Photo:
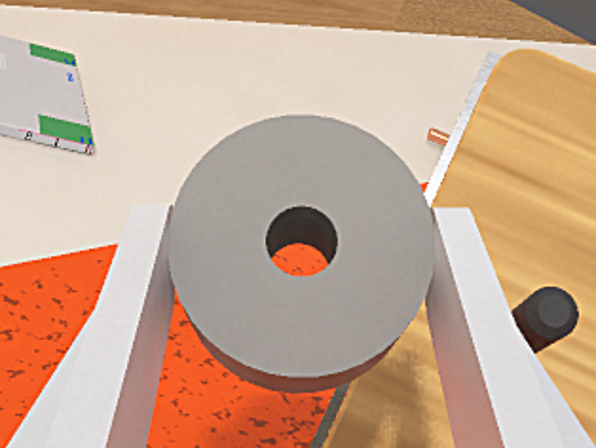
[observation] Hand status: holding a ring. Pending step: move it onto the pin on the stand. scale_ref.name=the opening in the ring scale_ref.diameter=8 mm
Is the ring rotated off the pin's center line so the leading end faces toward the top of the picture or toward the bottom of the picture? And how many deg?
0°
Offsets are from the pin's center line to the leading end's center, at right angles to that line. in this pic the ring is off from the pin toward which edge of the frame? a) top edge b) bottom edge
a
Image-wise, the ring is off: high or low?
High
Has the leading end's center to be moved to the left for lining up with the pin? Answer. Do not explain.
No
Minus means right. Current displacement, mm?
34.3 mm
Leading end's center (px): (298,274)
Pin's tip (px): (554,311)
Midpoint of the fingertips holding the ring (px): (300,241)
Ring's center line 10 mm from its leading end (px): (300,258)
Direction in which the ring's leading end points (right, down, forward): [-0.02, 0.31, 0.95]
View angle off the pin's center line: 16°
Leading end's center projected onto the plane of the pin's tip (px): (297,285)
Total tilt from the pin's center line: 0°
